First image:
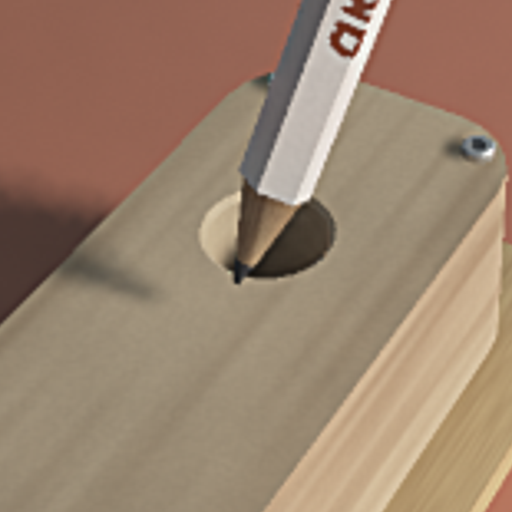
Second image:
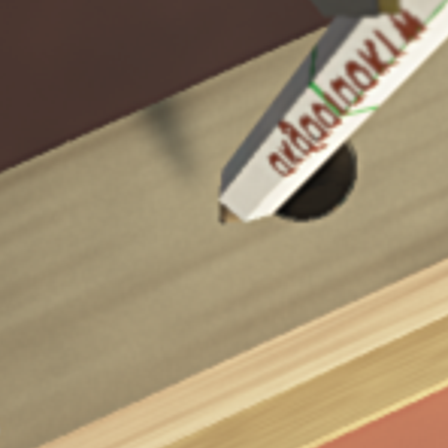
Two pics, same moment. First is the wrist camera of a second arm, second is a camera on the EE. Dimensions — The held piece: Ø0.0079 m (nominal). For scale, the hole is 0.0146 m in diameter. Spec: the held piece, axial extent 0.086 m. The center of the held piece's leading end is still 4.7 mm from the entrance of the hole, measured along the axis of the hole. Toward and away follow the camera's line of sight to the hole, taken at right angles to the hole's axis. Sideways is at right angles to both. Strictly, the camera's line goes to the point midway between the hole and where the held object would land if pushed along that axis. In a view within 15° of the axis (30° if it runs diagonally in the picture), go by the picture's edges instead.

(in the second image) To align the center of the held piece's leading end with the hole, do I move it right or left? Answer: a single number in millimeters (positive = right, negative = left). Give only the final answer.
+14
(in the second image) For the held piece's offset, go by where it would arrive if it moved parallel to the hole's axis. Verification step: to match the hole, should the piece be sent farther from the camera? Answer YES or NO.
YES
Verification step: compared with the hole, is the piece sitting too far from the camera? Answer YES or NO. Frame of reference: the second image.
NO
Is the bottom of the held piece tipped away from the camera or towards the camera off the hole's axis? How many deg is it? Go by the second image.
18° away
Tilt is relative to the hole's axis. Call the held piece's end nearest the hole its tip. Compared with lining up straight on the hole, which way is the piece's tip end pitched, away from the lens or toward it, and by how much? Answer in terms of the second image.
Away from the lens, 18°
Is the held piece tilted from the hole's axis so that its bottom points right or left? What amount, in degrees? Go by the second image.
25° left
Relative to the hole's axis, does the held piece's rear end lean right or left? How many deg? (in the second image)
25° right
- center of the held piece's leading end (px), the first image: (236, 282)
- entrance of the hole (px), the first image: (268, 231)
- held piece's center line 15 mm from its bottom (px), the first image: (283, 160)
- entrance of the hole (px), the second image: (302, 167)
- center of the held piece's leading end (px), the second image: (222, 220)
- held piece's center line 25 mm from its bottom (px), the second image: (278, 155)
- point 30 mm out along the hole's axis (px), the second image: (249, 55)
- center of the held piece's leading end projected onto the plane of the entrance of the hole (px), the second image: (231, 232)
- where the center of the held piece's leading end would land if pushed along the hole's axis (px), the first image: (241, 313)
